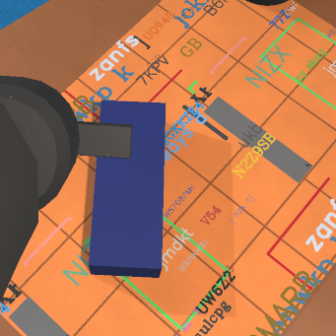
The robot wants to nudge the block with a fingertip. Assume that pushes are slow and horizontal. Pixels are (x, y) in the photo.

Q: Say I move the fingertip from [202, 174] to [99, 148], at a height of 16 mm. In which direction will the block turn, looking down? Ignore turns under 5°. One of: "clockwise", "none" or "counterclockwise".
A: counterclockwise
